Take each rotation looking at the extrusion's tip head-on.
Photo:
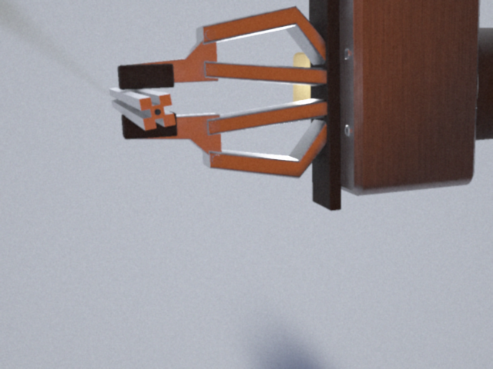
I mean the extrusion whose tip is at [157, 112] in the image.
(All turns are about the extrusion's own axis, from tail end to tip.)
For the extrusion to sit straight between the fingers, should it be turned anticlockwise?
No

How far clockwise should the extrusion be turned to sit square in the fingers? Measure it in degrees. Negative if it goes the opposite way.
7

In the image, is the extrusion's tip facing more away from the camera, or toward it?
Toward
